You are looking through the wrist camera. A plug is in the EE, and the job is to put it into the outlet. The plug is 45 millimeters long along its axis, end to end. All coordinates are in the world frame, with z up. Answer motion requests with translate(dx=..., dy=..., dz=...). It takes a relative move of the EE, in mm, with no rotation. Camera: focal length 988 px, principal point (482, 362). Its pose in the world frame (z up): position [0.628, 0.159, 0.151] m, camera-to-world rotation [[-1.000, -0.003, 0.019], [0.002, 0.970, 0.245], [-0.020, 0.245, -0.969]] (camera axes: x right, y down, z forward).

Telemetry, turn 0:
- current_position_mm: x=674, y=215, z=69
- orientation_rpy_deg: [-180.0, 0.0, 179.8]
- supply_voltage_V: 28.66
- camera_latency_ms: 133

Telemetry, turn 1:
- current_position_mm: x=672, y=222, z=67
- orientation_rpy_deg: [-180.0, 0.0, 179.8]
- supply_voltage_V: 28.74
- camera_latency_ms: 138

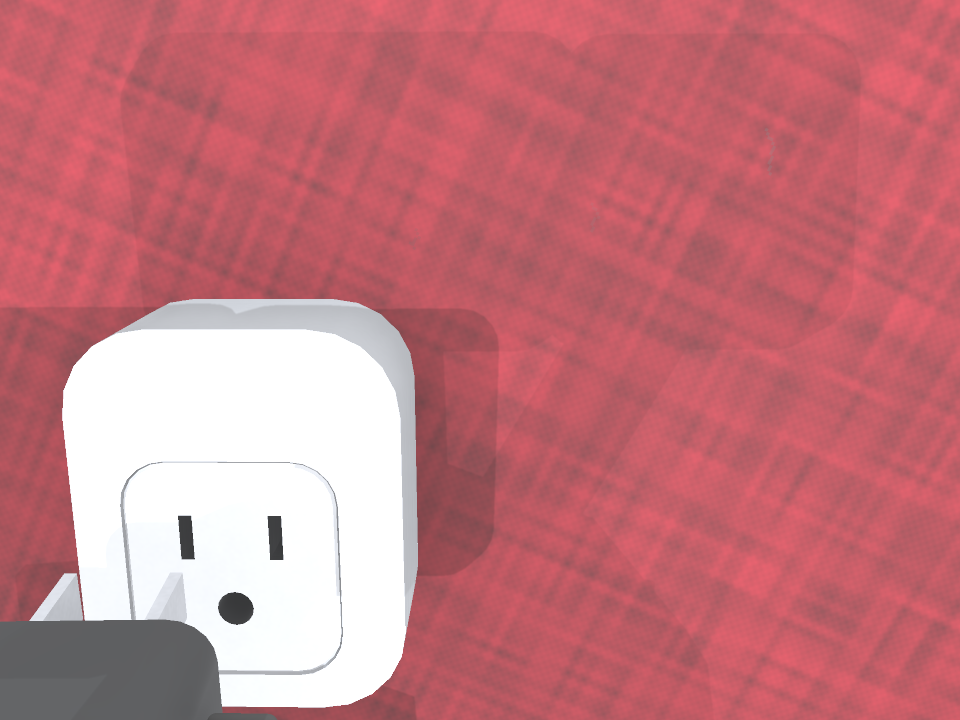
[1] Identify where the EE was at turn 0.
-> x=674, y=215, z=69
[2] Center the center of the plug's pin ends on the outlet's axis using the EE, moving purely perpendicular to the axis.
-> translate(dx=-7, dy=1, dz=0)
